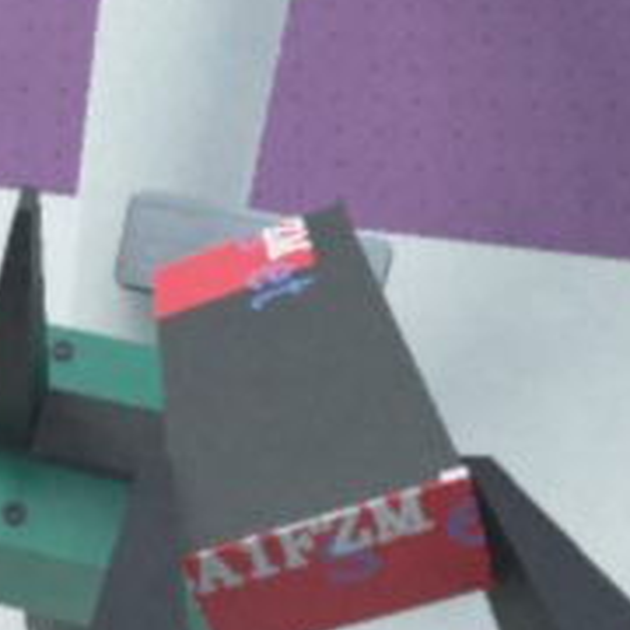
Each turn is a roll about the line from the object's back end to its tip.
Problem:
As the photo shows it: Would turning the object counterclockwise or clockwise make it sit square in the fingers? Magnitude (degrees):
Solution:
clockwise, 22°

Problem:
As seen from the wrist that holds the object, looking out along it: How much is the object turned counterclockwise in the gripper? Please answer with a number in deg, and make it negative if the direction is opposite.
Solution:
22

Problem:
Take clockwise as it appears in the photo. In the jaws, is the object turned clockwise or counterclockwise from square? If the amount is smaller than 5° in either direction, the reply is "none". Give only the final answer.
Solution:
counterclockwise
